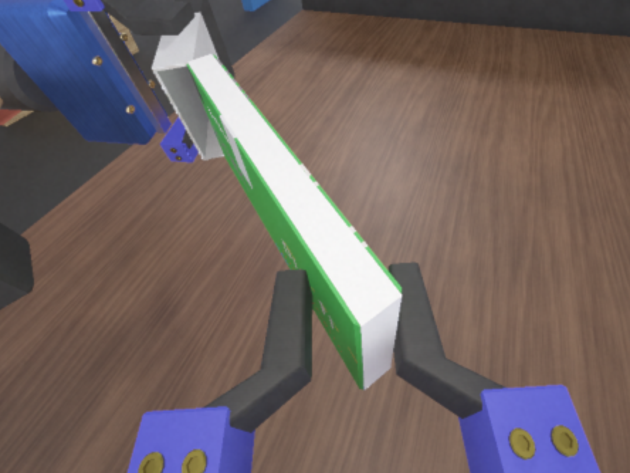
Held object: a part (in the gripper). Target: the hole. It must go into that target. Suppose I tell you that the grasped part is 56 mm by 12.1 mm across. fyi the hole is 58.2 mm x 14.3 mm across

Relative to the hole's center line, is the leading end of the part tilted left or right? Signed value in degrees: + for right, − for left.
-19

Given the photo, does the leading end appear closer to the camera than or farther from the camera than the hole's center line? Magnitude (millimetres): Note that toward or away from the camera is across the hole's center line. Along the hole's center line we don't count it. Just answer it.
10.3 mm closer

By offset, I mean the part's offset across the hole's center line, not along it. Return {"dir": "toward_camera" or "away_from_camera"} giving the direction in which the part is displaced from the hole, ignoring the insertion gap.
{"dir": "toward_camera"}

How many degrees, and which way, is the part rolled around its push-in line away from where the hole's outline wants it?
2° clockwise.

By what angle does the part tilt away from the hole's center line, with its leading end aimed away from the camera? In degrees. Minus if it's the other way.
10

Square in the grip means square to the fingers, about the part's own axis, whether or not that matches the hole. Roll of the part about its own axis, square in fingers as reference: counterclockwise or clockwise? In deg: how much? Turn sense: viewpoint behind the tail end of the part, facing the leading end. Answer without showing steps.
1 deg counterclockwise
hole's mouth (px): (198, 117)
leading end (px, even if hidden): (219, 110)
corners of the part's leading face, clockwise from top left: (188, 63), (211, 55), (243, 146), (225, 154)
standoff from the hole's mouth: 5.1 mm
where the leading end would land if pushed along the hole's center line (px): (219, 103)
